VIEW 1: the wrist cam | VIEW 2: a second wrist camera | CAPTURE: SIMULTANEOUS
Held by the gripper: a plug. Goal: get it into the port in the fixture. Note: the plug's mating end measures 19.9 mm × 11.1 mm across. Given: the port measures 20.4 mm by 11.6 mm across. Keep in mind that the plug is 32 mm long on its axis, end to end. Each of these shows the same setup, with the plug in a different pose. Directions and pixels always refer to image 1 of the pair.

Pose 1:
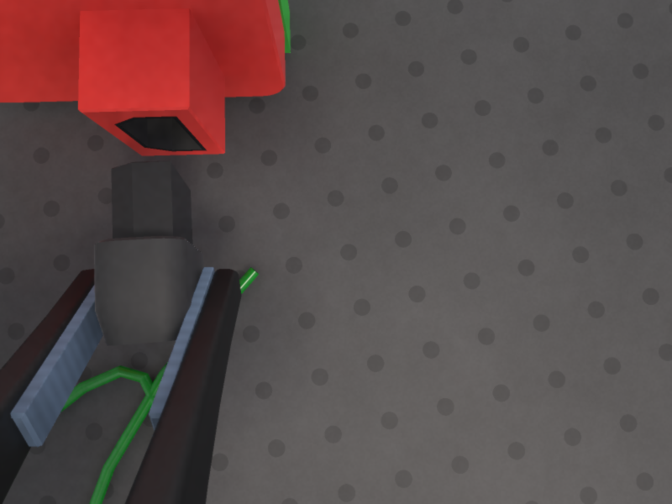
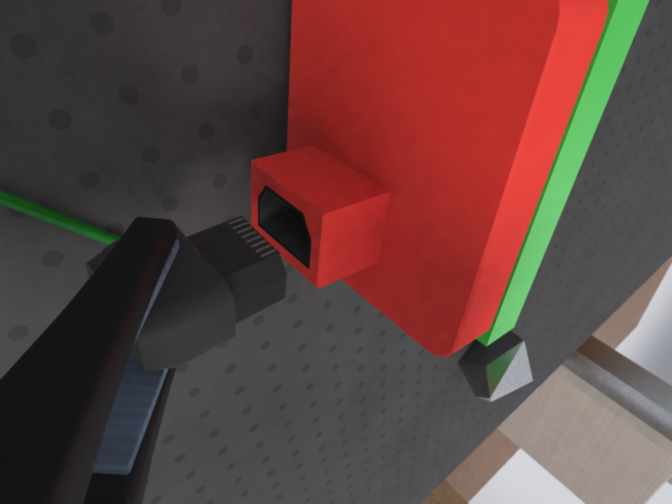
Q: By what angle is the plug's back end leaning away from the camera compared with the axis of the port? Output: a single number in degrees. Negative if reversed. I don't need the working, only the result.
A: -3
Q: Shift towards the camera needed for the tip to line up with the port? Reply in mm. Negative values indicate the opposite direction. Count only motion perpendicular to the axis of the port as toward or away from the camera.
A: -6
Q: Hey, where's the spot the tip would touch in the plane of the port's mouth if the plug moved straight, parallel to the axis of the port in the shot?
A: [152, 125]

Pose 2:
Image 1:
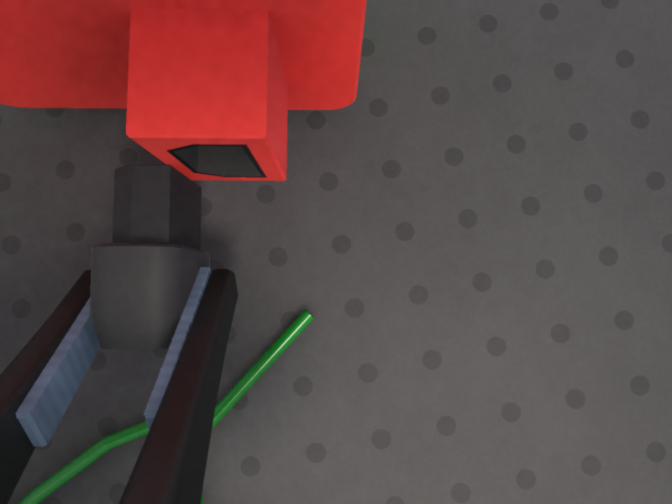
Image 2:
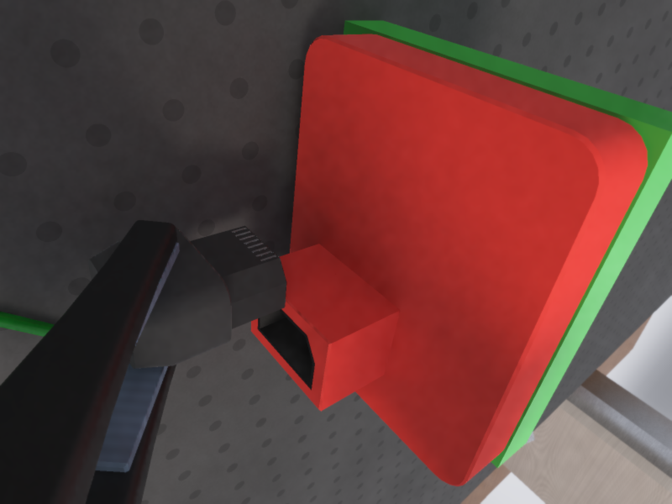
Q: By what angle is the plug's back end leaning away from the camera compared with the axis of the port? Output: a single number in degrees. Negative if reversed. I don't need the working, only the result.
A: 0
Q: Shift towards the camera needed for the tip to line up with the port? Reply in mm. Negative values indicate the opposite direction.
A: 14
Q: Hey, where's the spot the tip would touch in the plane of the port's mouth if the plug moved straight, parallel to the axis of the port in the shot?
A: [159, 175]

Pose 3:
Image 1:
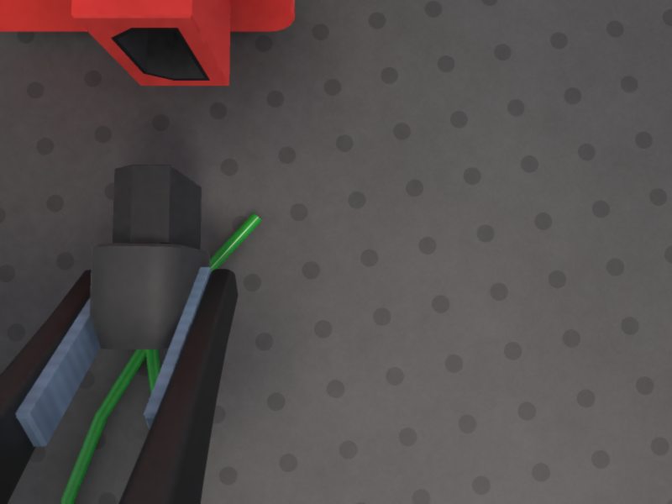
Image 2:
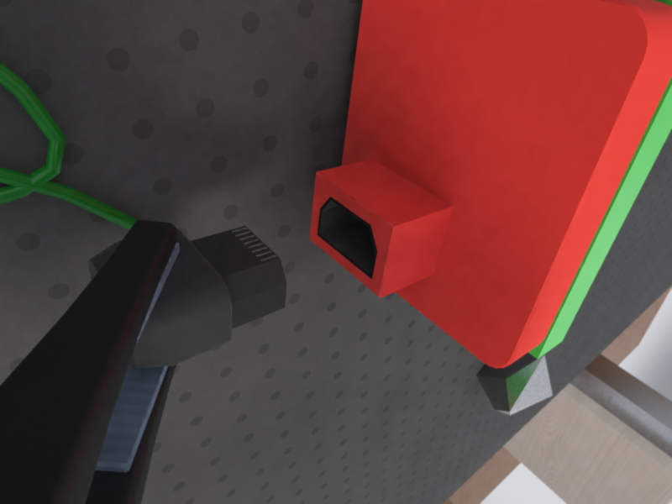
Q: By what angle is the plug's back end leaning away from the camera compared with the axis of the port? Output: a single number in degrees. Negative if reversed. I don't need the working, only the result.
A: 0
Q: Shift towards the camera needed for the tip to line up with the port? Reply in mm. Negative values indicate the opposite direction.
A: 0
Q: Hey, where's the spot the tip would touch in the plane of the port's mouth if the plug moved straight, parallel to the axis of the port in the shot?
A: [162, 56]

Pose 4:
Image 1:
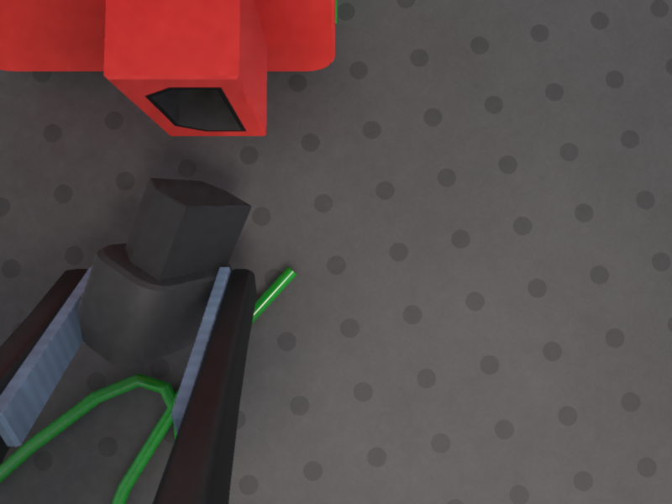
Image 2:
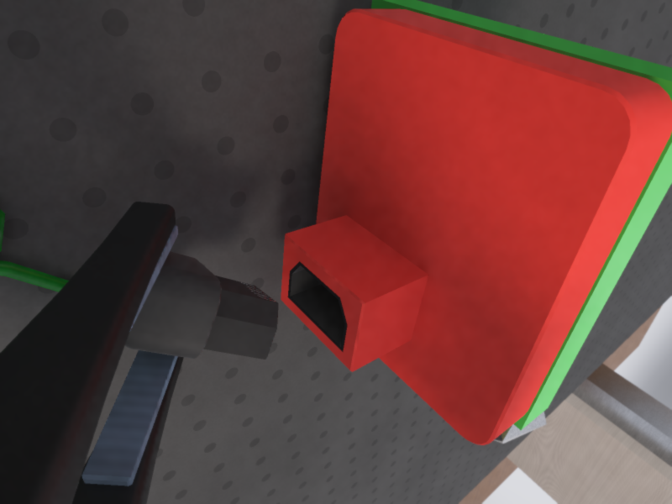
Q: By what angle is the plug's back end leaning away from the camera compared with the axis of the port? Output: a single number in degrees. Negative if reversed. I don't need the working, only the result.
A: 26
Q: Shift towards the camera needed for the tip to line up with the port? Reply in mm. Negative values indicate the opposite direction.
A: 2
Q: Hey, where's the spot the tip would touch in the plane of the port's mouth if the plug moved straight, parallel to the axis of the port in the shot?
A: [200, 115]

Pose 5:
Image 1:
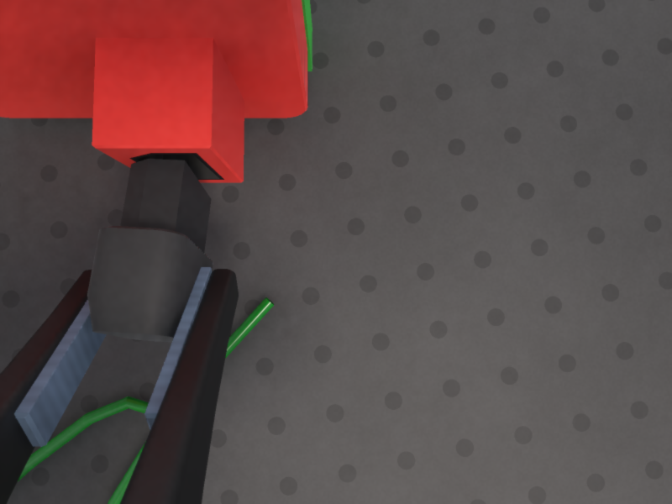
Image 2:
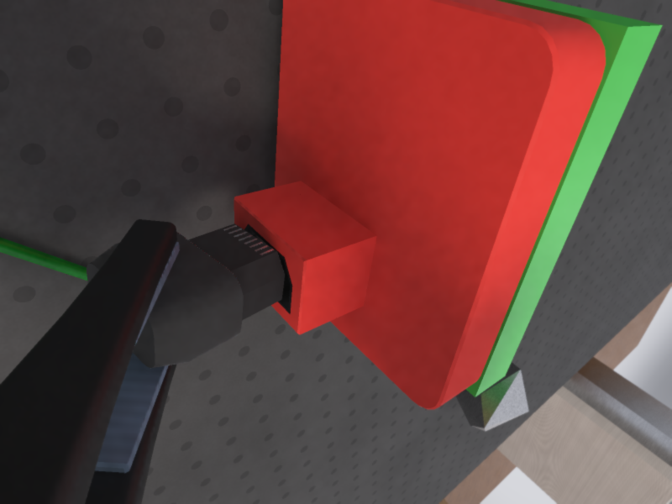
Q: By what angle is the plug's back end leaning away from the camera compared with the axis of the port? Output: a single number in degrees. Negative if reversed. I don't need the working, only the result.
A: -9
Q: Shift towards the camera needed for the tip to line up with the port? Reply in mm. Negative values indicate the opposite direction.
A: 2
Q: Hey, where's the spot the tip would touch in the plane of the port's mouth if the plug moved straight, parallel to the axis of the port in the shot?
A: [172, 169]
